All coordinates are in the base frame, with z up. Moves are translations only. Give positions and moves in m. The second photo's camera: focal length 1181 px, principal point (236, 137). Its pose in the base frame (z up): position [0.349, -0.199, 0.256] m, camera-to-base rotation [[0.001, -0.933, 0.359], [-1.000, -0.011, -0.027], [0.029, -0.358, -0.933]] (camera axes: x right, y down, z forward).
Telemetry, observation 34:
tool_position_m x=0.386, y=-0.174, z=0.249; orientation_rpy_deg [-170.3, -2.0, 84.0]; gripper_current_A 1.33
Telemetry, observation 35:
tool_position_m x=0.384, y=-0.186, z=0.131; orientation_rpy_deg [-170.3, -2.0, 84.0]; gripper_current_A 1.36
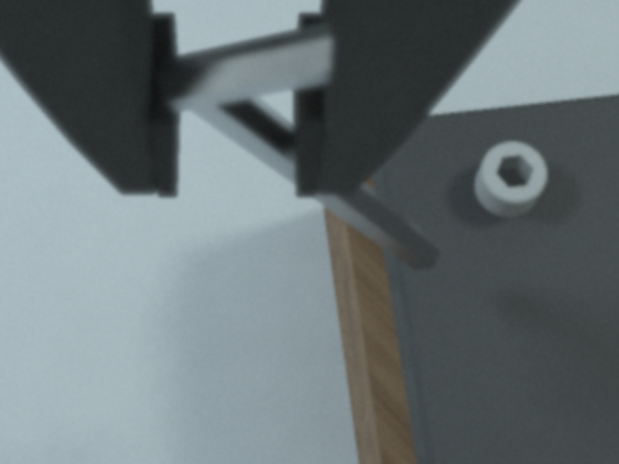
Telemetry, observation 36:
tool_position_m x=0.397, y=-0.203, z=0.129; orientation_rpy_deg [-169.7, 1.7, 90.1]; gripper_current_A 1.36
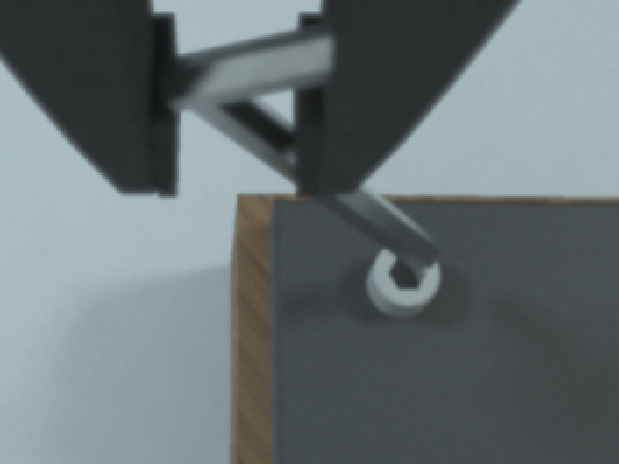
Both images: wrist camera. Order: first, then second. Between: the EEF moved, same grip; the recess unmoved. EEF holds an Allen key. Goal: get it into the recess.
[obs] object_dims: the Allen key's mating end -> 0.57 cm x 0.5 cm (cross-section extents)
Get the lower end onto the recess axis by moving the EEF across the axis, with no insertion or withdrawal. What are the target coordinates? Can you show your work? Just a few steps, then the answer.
Now at x=0.397, y=-0.203, z=0.129
Move by x=0.000, y=0.001, z=0.000
x: 0.397 + 0.000 = 0.397
y: -0.203 + 0.001 = -0.202
z: 0.129 + 0.000 = 0.129
Answer: x=0.397, y=-0.202, z=0.129
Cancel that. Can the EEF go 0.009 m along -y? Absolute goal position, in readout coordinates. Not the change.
x=0.397, y=-0.212, z=0.129
